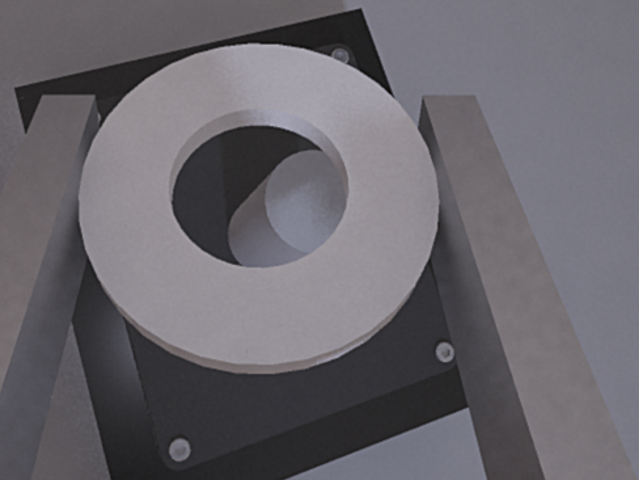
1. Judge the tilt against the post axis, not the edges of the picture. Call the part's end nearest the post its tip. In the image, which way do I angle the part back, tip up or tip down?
Tip up
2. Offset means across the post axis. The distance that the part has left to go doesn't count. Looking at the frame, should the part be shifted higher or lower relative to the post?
Higher
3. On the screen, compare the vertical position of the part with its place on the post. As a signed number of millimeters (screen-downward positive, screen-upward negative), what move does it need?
-3 mm
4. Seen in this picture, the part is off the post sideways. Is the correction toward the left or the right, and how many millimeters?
Toward the right, 17 mm
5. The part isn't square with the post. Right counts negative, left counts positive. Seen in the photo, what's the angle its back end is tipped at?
9.9°
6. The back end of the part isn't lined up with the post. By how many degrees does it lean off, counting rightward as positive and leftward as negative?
-9.9°
